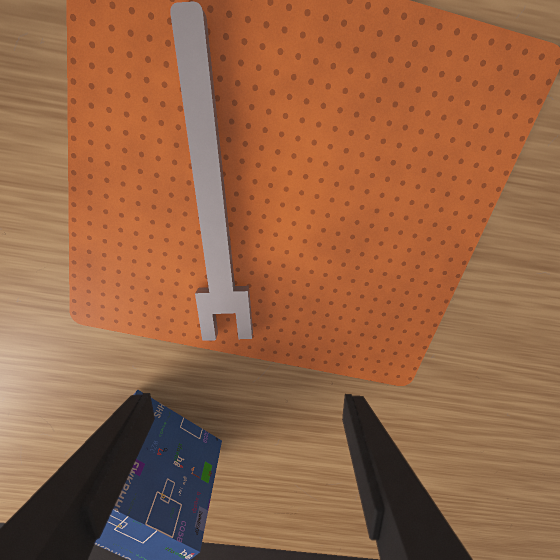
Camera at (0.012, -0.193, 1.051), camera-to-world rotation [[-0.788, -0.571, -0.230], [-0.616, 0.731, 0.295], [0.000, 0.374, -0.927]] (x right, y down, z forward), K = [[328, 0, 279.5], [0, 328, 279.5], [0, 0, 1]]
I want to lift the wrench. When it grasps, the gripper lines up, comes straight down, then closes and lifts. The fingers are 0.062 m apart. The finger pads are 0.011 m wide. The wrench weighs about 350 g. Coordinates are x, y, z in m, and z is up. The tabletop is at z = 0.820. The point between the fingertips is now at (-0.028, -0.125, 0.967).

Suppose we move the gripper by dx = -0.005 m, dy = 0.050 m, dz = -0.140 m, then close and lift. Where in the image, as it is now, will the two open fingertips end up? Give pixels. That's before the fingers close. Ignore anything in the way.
(191, 315) and (271, 316)

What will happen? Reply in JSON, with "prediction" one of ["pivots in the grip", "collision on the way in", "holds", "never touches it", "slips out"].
{"prediction": "pivots in the grip"}

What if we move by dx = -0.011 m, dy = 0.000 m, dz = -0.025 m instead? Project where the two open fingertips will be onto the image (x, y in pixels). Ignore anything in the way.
(198, 374) and (352, 374)

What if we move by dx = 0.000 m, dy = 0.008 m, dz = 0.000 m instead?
(141, 420) and (327, 420)

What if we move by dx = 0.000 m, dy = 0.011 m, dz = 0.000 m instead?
(136, 425) and (320, 426)

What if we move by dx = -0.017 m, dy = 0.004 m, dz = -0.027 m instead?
(207, 385) and (356, 385)
